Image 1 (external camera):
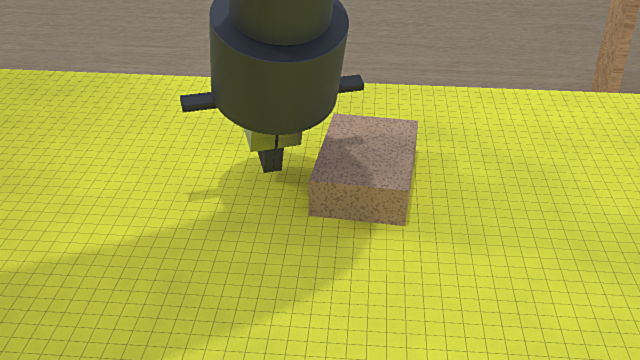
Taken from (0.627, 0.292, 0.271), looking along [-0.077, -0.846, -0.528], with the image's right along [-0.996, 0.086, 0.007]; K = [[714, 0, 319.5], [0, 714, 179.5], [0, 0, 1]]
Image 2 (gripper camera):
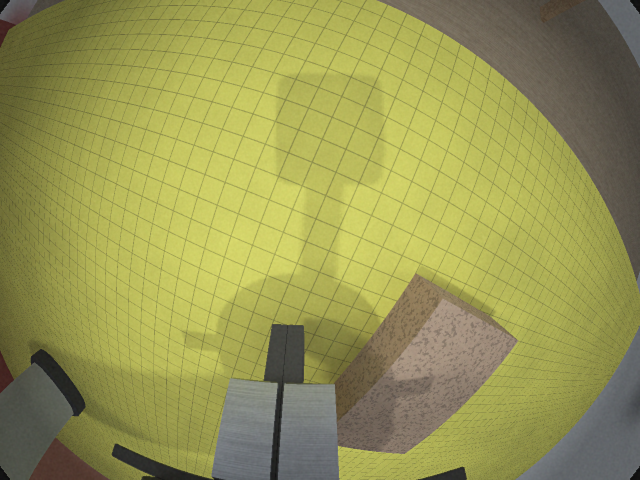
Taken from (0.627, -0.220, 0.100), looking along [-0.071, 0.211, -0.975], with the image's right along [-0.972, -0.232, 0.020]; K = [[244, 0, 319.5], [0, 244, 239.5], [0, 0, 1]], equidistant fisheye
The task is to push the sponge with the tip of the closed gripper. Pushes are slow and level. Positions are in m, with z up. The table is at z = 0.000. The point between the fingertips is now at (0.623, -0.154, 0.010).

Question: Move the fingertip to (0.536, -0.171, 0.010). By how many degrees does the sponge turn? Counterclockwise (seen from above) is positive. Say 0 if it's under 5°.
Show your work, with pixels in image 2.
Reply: The push goes from (289, 337) to (466, 329).
In image 2, it goes mostly right.
The center of mass is at (413, 383). Projected to the push's height, it's at (410, 378).
The push's line passes above the center of mass.
Pushing right, above the center of mass, turns it clockwise.
Answer: -44
